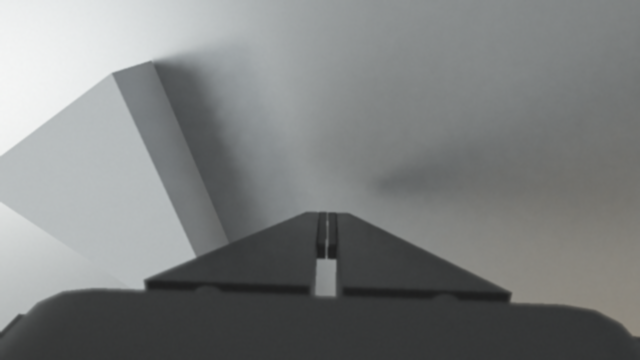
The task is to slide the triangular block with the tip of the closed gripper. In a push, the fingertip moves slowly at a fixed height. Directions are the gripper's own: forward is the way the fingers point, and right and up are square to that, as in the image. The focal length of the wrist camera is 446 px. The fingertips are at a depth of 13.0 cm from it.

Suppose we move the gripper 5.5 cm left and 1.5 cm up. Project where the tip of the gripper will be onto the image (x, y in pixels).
(133, 162)

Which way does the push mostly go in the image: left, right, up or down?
left

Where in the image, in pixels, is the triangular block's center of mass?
(134, 199)

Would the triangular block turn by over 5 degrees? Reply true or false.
true

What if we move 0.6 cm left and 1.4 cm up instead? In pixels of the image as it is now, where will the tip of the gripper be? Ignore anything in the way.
(307, 172)

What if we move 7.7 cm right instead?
(593, 226)
